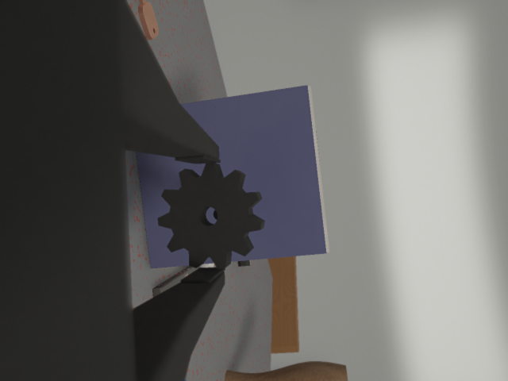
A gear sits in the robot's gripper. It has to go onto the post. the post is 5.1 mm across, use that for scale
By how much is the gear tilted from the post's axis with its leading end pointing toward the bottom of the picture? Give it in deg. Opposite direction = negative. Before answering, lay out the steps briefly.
Leading end at (214, 214)
10 mm back along its center line: (207, 216)
If it were straight, that would be at (207, 217)
The difference has a component of 1.2 px toward the top of the picture
At about 2.75 px/mm, that's 1.2 / 2.75 = 0.4 mm
Its tail end leans asin(0.4 / 10) = 2° that way, so its leading end points toward the bottom of the picture
Answer: 2
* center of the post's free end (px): (219, 214)
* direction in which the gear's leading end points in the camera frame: [0.17, 0.00, 0.99]

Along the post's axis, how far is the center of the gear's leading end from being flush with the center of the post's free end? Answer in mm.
Hard to tell from nearly end-on: roughly 0 to 17 mm. A side view would help.
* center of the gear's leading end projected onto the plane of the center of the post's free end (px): (219, 213)
